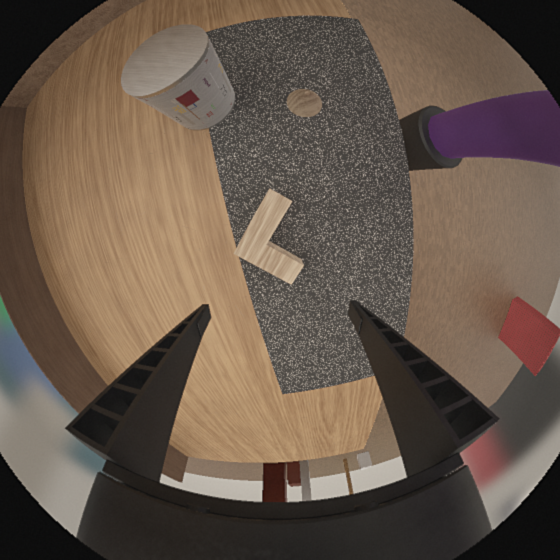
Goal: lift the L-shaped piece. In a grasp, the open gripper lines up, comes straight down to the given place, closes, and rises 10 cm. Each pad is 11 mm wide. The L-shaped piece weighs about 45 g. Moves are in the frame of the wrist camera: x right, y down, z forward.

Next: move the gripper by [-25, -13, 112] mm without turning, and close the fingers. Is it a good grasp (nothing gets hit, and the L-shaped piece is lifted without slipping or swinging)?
No.

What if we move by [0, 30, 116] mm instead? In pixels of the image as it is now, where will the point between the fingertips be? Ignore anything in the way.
[279, 320]

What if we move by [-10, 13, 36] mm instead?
[267, 319]

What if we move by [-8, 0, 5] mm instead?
[267, 309]

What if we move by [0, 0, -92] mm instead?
[278, 369]

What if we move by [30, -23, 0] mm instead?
[324, 275]

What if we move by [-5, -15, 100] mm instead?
[274, 284]

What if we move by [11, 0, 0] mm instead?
[295, 310]

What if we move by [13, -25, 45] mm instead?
[293, 274]
